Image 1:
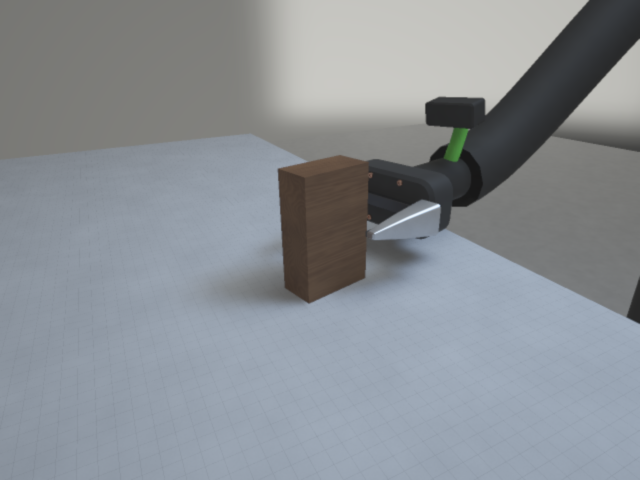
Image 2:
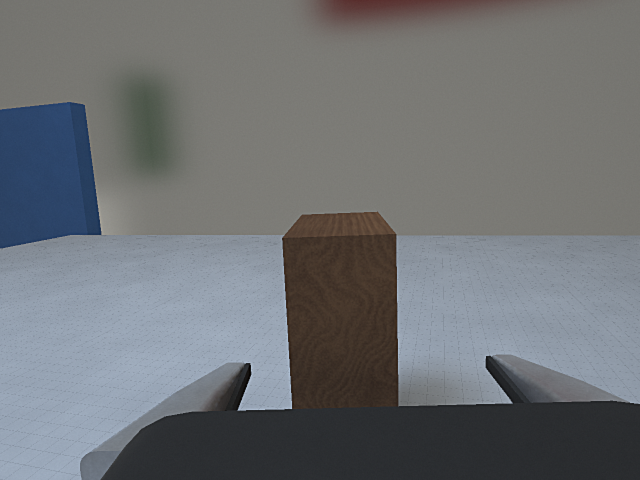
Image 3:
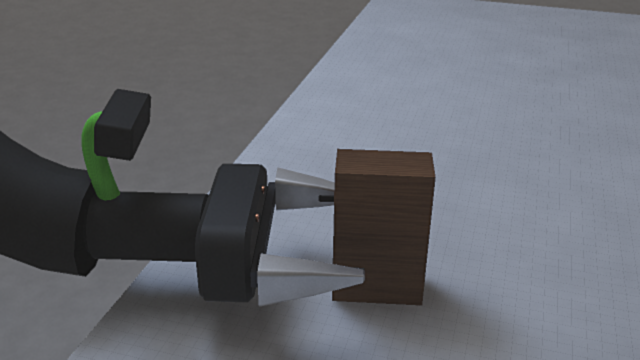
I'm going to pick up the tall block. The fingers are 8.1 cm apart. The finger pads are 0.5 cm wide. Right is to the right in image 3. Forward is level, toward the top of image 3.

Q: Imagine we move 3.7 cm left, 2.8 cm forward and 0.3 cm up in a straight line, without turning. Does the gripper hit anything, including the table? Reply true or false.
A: false
